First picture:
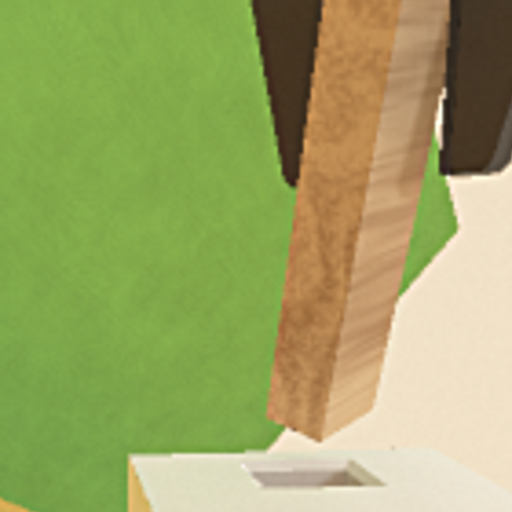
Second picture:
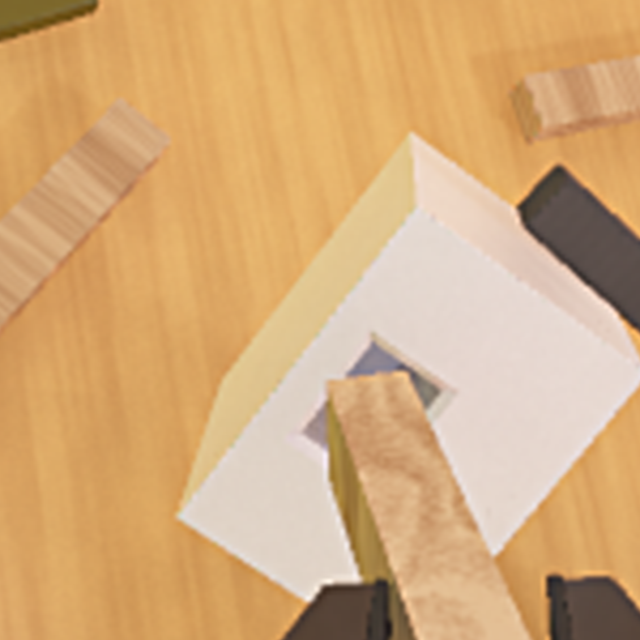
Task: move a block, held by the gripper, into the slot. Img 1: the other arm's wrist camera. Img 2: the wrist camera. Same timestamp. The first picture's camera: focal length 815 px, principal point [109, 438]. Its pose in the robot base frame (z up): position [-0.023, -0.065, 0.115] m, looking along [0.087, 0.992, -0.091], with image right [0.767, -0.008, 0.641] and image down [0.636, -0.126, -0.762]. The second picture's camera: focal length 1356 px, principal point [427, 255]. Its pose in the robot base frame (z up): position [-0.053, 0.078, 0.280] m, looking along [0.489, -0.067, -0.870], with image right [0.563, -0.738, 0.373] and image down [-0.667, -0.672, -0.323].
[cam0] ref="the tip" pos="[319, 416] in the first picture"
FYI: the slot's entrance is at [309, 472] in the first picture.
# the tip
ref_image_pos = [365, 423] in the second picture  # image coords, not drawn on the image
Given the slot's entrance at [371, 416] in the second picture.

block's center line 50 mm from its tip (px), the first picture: [383, 60]
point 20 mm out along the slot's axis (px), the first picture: [318, 343]
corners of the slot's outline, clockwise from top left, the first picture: [249, 463], [345, 460], [374, 482], [269, 485]
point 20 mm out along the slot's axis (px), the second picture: [369, 483]
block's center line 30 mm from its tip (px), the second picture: [426, 580]
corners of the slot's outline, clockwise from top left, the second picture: [372, 344], [443, 394], [370, 485], [299, 437]
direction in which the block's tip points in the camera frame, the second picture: [-0.25, -0.43, 0.87]
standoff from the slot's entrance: 8.4 mm
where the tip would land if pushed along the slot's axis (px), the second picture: [366, 398]
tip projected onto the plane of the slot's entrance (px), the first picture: [315, 468]
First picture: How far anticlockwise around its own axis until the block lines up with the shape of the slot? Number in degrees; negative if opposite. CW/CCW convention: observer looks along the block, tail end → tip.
-38
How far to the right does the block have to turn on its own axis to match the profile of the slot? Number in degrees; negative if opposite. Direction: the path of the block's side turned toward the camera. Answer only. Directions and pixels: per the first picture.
-38
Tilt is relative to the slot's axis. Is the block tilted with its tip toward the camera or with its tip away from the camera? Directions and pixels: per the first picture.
It's tilted 16° with its tip away from the camera.
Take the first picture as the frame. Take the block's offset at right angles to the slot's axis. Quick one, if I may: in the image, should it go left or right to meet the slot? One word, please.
left
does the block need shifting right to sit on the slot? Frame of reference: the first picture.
no
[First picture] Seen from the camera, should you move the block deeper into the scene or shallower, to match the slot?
Shallower
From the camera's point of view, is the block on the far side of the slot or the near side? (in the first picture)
The far side
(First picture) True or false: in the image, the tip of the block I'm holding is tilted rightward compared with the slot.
False
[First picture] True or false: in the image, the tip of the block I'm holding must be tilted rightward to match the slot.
True
